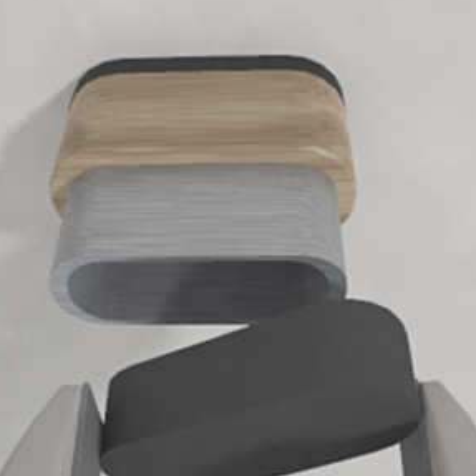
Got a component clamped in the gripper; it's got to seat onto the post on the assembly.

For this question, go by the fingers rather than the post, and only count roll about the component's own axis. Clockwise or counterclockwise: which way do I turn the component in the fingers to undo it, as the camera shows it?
clockwise

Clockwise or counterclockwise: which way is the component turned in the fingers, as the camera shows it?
counterclockwise

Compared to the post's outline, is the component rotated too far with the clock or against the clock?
against

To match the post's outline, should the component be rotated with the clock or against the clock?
with

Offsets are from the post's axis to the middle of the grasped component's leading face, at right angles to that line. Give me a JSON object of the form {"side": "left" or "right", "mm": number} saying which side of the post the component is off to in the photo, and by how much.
{"side": "right", "mm": 9.4}

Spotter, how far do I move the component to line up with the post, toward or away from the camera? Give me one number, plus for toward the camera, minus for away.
+9.9 mm
